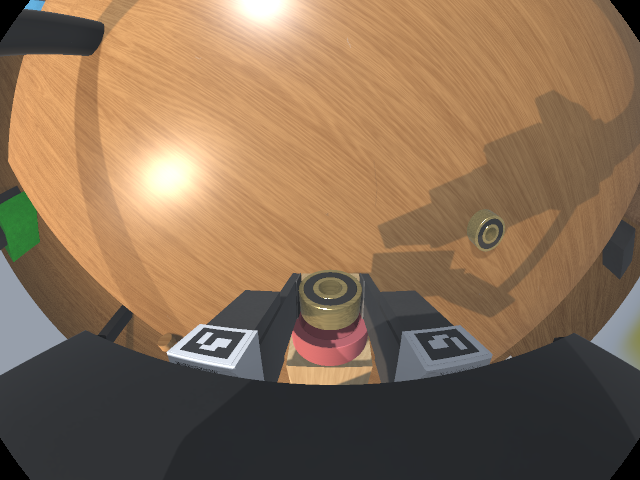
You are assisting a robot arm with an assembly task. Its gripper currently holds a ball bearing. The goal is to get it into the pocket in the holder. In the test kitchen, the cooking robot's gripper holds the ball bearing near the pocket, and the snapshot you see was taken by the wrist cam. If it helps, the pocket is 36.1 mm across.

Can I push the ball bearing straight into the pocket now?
Yes. It's lined up and straight, so guide it straight in.
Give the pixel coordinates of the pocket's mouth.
(329, 316)
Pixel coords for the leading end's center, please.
(330, 308)
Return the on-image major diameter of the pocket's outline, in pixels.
58
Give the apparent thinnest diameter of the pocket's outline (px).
41
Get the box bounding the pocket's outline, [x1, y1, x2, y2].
[300, 297, 359, 338]
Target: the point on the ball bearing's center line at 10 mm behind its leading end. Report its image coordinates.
(330, 295)
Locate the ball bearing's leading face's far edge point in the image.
(330, 289)
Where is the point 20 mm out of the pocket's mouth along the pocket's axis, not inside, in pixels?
(330, 291)
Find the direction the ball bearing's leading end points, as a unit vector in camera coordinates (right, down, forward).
[0.02, 0.89, 0.46]
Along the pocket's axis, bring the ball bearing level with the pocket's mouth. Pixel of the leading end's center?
(330, 316)
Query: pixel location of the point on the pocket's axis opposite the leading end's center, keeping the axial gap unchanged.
(330, 307)
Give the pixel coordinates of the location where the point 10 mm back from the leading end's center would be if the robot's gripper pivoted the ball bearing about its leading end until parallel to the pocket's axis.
(330, 295)
